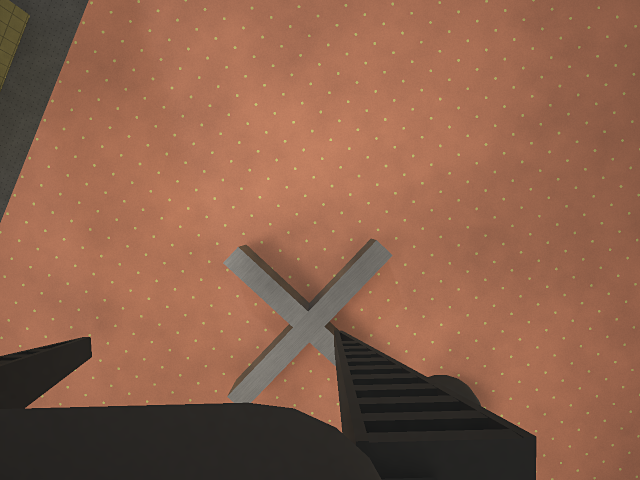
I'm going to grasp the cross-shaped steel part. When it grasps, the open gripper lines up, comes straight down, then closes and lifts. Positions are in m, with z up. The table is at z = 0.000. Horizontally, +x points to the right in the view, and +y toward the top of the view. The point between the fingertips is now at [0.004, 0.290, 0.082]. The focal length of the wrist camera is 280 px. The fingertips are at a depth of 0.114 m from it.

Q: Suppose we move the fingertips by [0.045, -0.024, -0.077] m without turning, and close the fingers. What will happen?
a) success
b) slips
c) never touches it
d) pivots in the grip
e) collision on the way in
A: a
